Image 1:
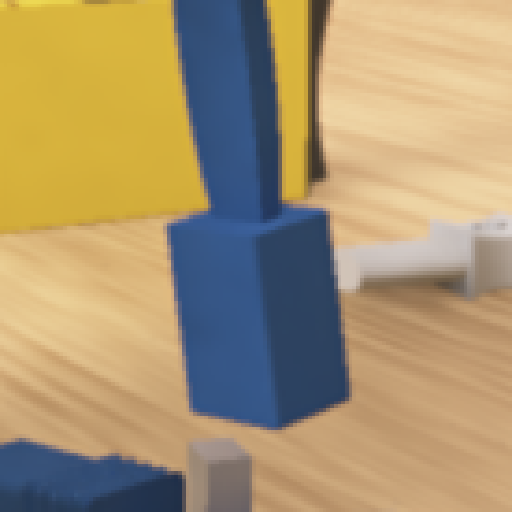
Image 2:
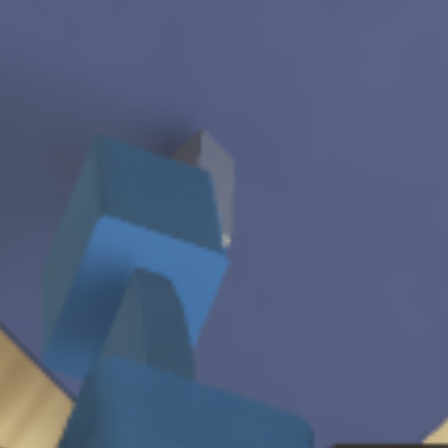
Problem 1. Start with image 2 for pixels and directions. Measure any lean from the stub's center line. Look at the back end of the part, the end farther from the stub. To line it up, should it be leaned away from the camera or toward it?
Toward it

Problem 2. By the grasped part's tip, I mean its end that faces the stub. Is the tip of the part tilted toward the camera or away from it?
toward

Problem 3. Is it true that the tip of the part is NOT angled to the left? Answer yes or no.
no

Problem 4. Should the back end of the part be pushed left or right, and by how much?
Left, 6°

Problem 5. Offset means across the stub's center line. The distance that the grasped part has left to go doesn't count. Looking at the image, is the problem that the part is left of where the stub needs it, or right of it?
It's left of it.

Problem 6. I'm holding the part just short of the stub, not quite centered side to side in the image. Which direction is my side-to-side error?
Leftward.

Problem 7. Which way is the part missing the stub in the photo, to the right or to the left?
It's missing it to the left.

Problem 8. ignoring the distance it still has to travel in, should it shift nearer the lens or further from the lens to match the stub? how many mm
further from the lens, 2.1 mm

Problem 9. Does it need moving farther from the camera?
Yes.

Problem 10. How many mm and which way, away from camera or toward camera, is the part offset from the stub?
2.1 mm toward the camera.

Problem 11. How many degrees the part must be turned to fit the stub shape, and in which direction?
25° clockwise

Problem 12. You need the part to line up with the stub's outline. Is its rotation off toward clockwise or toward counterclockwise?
It's off toward counterclockwise.
